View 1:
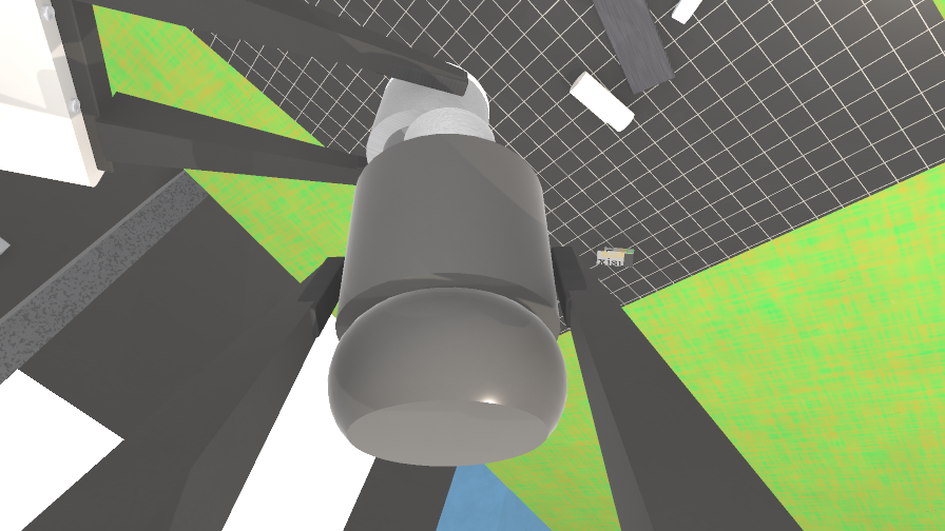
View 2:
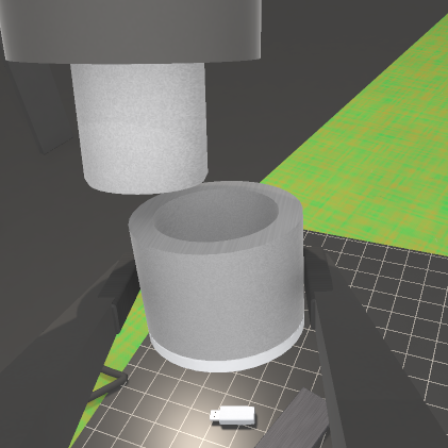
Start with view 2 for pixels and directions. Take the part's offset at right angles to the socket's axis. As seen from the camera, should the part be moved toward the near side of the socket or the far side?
near
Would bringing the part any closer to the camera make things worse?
No
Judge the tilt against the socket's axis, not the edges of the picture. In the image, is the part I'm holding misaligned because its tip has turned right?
No
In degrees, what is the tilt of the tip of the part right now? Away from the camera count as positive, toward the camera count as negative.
-6°
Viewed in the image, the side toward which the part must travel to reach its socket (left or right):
Right
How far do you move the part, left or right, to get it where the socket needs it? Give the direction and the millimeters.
16.2 mm right
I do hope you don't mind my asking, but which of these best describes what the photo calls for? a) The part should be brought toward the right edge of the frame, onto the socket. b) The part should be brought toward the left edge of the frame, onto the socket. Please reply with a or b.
a
